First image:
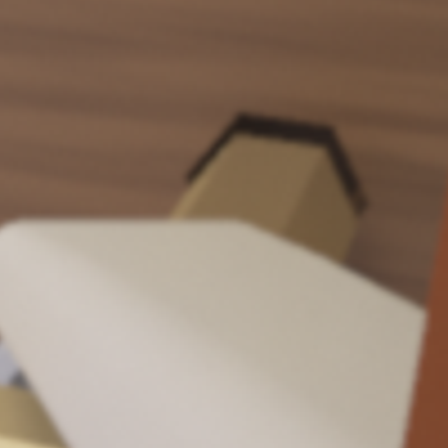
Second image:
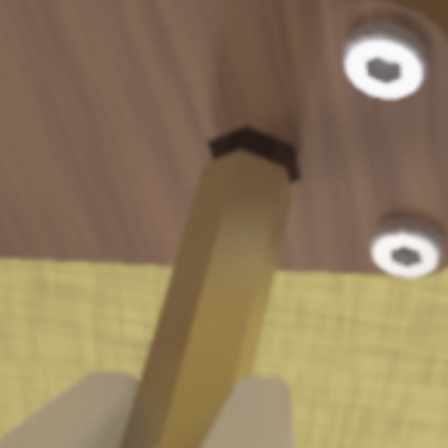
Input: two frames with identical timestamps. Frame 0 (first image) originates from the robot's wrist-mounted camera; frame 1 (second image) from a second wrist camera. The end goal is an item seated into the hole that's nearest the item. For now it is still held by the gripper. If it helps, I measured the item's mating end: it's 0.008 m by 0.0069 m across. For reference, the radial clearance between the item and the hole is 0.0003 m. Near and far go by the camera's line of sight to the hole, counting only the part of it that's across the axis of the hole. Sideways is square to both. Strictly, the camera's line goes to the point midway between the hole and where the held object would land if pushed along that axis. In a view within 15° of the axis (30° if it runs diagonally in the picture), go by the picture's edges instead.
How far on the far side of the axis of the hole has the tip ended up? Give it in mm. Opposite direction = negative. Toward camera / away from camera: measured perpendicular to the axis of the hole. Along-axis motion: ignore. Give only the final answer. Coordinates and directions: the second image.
-0.2
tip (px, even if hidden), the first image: (271, 205)
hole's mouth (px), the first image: (275, 190)
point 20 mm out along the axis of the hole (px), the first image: (196, 336)
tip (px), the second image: (249, 178)
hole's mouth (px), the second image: (255, 160)
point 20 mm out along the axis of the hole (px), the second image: (208, 335)
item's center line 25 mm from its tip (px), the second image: (188, 410)
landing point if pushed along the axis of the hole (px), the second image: (254, 159)
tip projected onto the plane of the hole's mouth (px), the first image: (279, 190)
